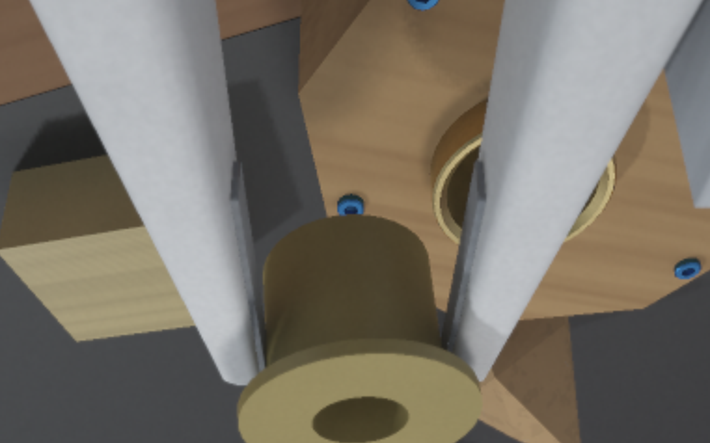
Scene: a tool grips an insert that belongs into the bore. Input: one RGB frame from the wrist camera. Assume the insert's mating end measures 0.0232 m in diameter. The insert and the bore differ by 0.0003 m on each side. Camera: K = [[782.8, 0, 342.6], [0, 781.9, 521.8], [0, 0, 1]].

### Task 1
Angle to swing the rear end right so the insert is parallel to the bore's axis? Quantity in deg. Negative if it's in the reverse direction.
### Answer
-4
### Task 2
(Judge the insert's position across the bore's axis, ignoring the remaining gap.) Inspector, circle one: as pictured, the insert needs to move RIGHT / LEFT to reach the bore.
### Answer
Right
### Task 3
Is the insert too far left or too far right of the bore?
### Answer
left
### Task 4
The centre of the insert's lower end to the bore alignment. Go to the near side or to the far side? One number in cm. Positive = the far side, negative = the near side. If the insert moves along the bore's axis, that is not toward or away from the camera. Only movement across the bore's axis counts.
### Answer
+1.12
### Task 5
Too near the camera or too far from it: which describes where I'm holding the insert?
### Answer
Too near the camera.
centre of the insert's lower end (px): x=346, y=274
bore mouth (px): x=522, y=196
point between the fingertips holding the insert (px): x=353, y=372
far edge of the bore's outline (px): x=519, y=248
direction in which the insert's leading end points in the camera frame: [-0.08, -0.93, 0.35]
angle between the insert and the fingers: 92°
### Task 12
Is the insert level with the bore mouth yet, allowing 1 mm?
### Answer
no
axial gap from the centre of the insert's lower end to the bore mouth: 2.12 cm
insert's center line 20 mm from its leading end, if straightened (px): x=346, y=398
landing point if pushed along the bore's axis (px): x=346, y=160
